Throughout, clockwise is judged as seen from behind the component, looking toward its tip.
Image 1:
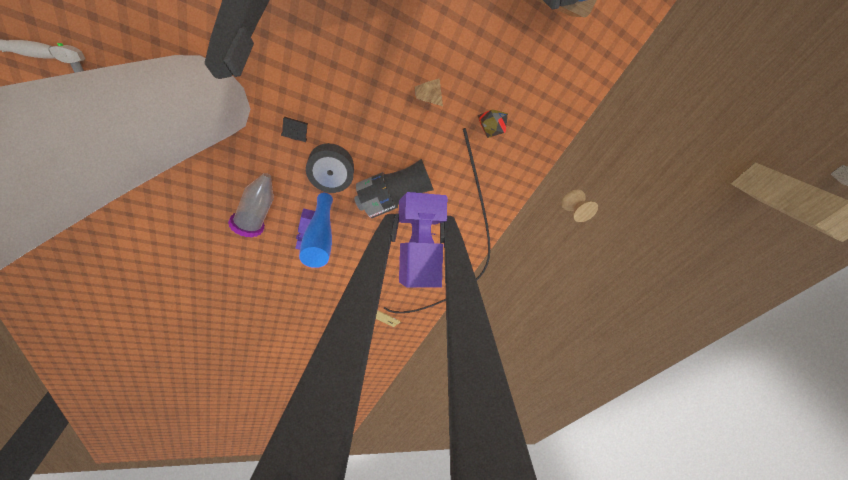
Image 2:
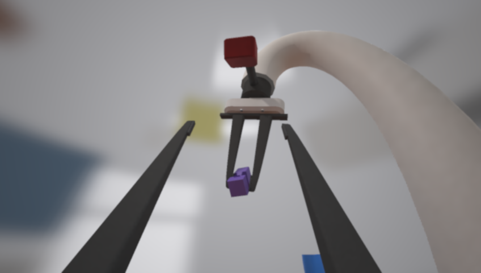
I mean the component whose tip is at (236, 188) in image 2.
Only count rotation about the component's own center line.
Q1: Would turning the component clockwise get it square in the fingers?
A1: No
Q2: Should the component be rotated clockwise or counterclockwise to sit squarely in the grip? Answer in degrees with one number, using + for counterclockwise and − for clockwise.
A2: 15
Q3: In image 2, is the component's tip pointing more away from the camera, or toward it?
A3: Toward
